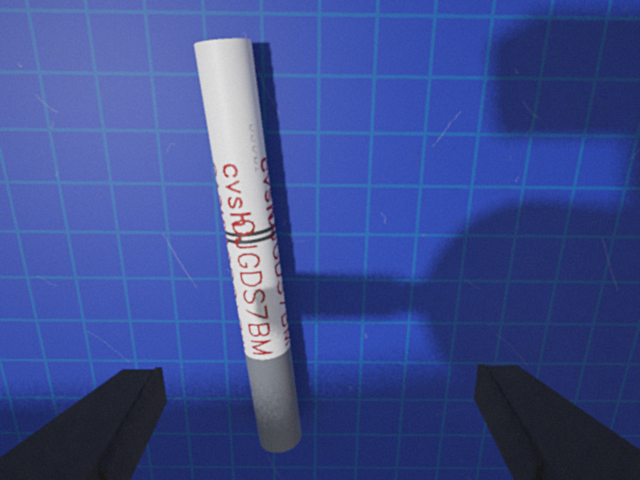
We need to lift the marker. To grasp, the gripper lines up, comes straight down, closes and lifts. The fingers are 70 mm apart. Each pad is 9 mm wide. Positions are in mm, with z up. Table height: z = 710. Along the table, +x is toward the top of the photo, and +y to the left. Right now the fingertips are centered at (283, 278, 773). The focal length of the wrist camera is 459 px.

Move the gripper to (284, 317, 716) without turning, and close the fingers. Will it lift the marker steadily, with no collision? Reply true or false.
true

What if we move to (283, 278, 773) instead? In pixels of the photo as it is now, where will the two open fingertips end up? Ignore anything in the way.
(164, 385) and (476, 382)

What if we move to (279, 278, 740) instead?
(201, 327) and (438, 325)
